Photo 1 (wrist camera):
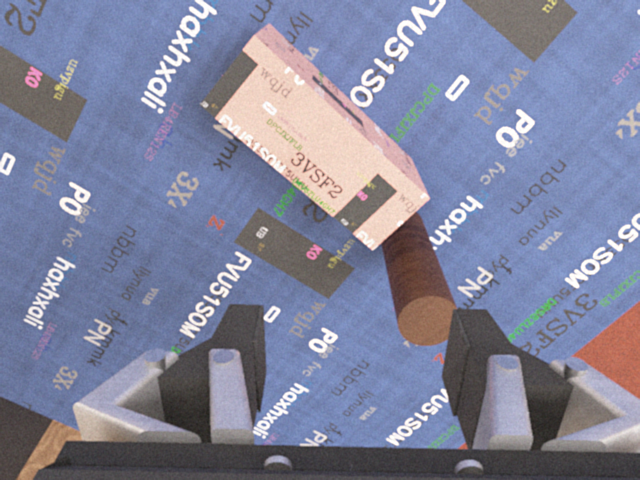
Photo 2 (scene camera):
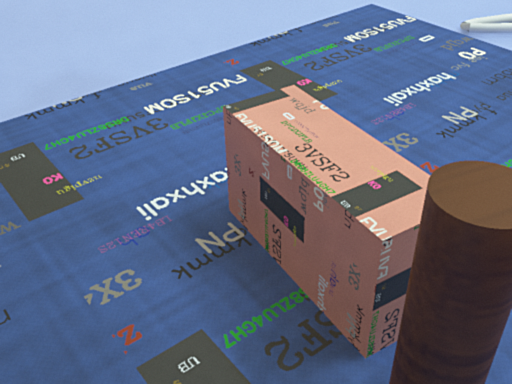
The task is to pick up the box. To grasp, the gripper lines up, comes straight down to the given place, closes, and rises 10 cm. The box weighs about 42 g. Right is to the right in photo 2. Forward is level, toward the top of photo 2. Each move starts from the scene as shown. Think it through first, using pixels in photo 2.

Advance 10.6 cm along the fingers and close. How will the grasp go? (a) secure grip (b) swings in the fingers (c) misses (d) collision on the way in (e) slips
Open fingertips: (272, 232) and (422, 260)
Their height above the table: 3.1 cm
Way in: a finger hits the box at (435, 189).
Answer: d

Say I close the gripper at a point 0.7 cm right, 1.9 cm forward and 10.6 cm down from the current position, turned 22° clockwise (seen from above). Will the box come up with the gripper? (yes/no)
Open fingertips: (300, 184) and (422, 238)
Their height above the table: 3.2 cm
Way in: a finger hits the box at (438, 183).
Answer: no

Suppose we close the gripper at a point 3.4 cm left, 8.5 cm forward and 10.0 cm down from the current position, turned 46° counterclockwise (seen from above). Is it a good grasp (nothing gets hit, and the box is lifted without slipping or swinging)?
Open fingertips: (193, 122) and (293, 95)
Their height above the table: 3.7 cm
Way in: clear.
Between the pads: nothing. They close 0.5 cm to the side of it.
Answer: No.

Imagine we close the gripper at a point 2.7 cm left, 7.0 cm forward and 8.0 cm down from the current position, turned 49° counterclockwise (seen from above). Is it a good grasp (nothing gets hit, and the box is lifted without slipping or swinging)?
Open fingertips: (203, 97) and (310, 67)
Their height above the table: 5.8 cm
Way in: clear.
Between the pads: nothing. They close 0.5 cm short of it.
Answer: No.
